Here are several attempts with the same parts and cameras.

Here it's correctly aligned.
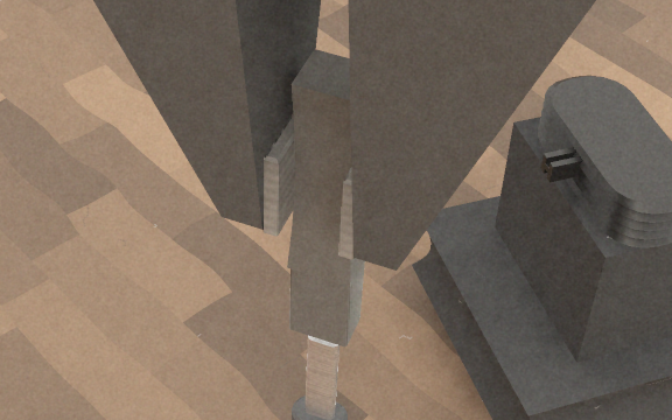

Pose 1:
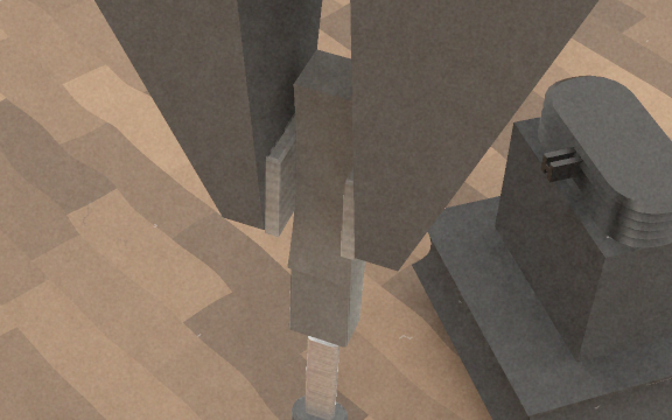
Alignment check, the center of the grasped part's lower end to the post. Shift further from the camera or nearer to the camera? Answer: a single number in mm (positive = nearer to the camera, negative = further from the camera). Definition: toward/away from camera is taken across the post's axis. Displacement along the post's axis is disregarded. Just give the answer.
0.0
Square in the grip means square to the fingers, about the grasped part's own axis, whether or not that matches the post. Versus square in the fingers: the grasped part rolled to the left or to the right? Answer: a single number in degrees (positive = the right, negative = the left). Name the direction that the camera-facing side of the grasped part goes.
0
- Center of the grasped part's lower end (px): [324, 324]
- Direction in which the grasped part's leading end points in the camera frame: [-0.07, 0.74, 0.66]
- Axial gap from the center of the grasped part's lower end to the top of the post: 3.8 mm

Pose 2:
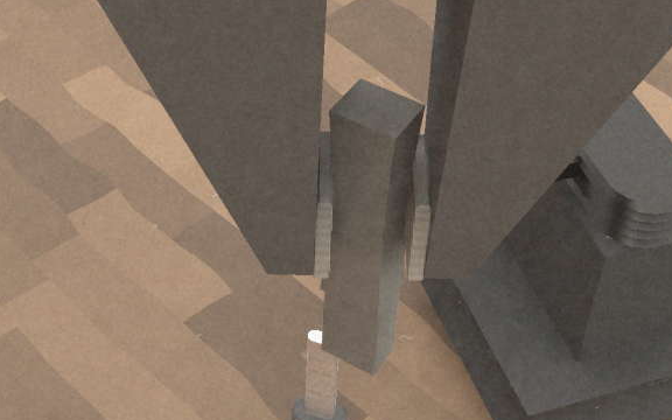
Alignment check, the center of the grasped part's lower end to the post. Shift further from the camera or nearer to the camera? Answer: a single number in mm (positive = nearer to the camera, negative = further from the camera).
-2.0
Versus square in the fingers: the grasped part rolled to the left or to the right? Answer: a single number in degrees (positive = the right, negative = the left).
-32
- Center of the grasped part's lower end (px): [357, 349]
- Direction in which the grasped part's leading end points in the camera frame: [-0.06, 0.74, 0.66]
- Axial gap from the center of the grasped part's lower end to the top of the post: 0.2 mm

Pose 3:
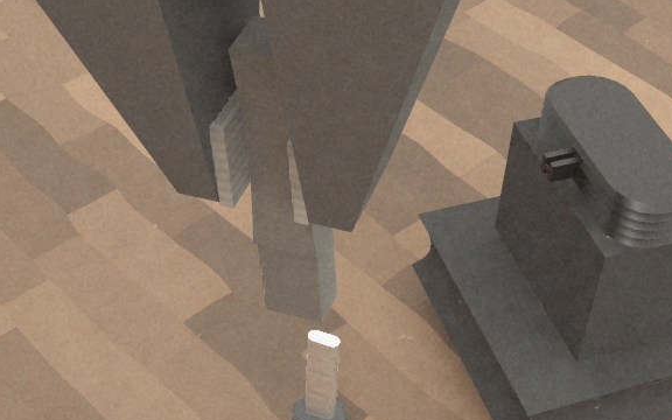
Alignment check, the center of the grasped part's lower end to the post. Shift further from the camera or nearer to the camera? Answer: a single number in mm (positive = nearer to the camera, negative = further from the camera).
1.4
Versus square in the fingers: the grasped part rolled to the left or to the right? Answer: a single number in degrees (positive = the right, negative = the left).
0
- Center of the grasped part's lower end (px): [301, 301]
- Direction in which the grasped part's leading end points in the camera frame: [0.03, 0.77, 0.64]
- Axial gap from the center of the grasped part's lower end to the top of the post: 7.7 mm

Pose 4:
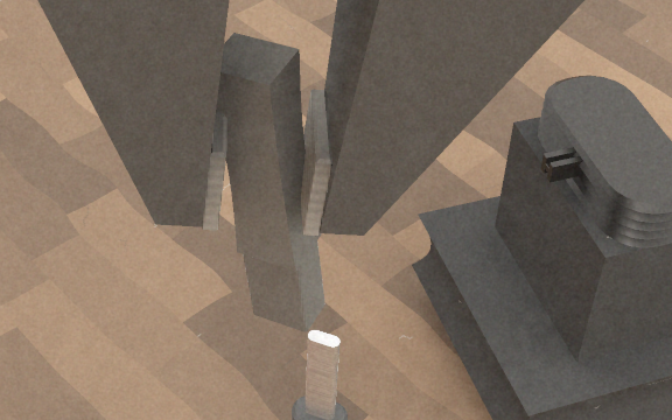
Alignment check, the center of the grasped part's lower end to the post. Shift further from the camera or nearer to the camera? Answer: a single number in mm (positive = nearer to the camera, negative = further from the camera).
1.9
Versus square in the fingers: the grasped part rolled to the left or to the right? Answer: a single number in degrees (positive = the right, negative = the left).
-30
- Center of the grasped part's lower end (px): [289, 309]
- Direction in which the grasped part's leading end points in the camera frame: [0.06, 0.75, 0.66]
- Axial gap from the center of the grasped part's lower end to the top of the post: 5.2 mm

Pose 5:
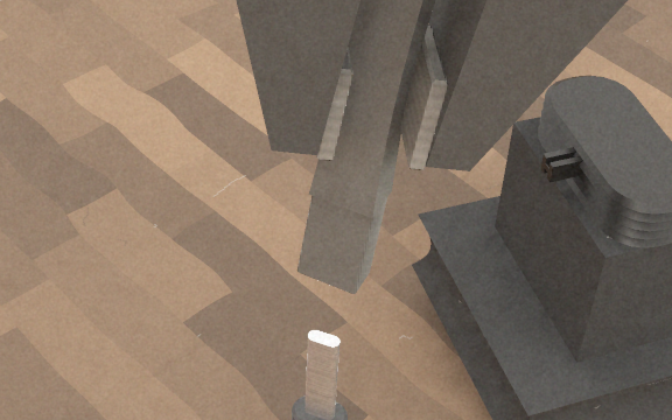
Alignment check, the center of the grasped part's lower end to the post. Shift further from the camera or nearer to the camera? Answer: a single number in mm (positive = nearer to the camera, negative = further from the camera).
1.1
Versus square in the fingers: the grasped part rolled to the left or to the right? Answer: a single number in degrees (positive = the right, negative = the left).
-28
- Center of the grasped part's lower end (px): [333, 272]
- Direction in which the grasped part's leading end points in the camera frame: [-0.18, 0.83, 0.53]
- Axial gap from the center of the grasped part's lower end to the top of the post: 15.8 mm

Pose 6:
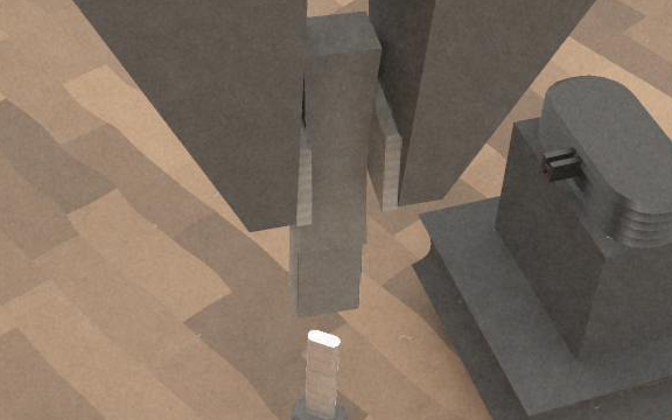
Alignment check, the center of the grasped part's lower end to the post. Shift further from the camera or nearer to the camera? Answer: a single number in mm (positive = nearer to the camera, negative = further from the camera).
-1.4
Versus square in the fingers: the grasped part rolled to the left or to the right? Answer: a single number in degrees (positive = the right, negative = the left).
0
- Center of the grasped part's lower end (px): [323, 298]
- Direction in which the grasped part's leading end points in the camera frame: [-0.06, 0.75, 0.66]
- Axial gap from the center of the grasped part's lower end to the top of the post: 12.2 mm
